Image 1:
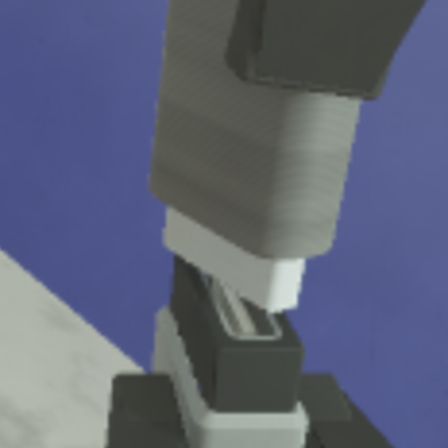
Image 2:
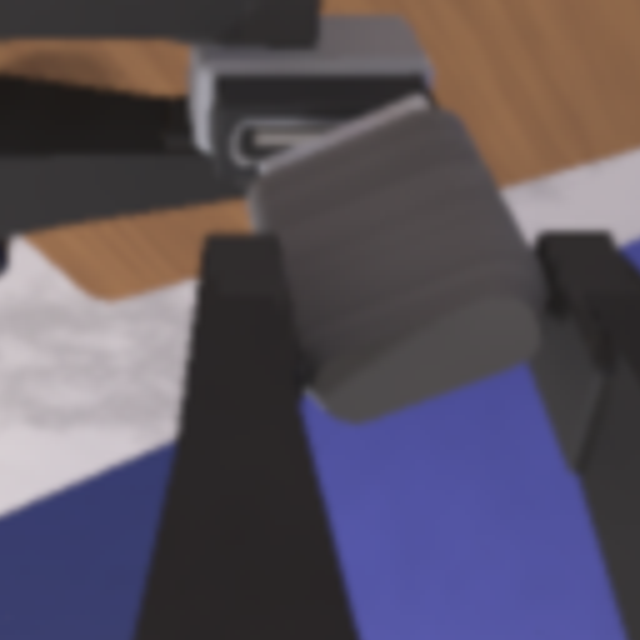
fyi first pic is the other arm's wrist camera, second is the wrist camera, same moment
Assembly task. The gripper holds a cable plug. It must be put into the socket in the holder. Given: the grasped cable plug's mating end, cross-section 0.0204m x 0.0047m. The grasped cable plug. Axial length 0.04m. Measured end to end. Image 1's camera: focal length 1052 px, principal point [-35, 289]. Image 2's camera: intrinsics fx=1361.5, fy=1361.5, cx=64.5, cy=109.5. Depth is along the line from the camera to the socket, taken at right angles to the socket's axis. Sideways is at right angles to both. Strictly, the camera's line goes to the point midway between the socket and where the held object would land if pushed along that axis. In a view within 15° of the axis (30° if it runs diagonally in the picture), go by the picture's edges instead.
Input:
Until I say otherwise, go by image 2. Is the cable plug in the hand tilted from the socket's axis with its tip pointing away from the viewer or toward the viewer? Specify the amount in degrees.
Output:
Toward, 1 degree

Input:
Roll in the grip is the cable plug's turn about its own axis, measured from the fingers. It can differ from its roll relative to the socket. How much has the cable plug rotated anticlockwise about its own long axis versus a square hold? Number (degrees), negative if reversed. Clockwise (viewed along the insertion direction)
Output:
+26

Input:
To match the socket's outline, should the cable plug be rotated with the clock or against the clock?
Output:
with

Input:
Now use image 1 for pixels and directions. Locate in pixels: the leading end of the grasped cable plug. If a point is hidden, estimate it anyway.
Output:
[225, 273]

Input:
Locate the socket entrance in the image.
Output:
[235, 293]

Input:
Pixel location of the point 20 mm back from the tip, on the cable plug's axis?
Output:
[250, 110]

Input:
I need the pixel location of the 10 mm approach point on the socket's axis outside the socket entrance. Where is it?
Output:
[245, 215]

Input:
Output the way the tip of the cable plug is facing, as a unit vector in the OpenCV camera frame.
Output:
[-0.02, 0.89, 0.46]

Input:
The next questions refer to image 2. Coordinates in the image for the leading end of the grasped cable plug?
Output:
[346, 142]

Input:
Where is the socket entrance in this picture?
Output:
[326, 142]

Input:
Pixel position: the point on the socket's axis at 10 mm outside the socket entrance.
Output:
[342, 185]

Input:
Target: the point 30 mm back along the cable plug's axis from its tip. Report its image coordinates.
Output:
[402, 296]

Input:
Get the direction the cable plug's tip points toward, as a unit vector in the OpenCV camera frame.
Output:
[0.00, -0.47, 0.88]

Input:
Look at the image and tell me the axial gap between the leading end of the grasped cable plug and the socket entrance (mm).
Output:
2 mm

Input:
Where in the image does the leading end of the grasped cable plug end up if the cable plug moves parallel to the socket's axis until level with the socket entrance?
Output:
[343, 135]

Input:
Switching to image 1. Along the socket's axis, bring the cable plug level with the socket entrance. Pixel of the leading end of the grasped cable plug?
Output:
[224, 286]
